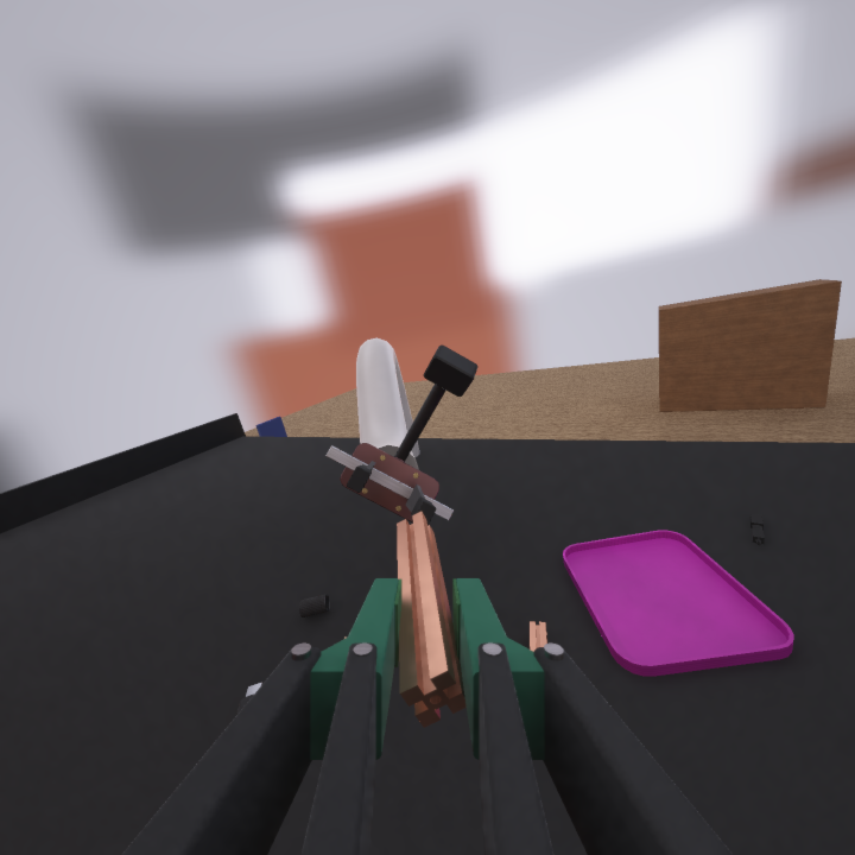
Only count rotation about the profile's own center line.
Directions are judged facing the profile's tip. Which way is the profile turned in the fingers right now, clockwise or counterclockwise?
clockwise
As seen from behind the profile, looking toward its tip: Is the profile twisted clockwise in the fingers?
no
